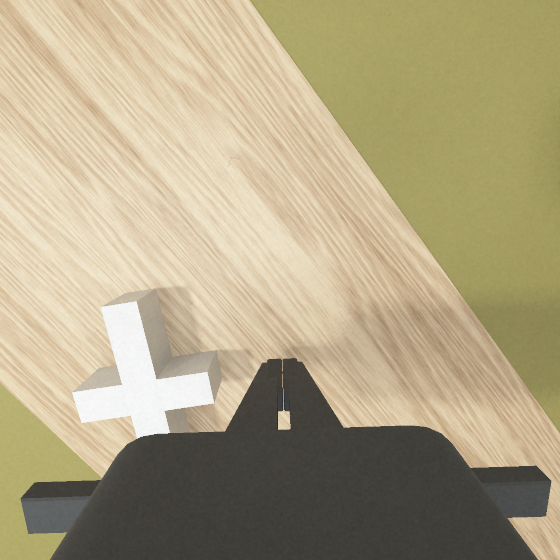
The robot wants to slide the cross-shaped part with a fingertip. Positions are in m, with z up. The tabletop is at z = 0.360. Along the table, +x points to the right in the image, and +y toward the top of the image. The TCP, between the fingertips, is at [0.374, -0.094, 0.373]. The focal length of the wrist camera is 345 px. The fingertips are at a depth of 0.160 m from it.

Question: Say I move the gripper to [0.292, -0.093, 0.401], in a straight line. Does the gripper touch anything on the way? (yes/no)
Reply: yes
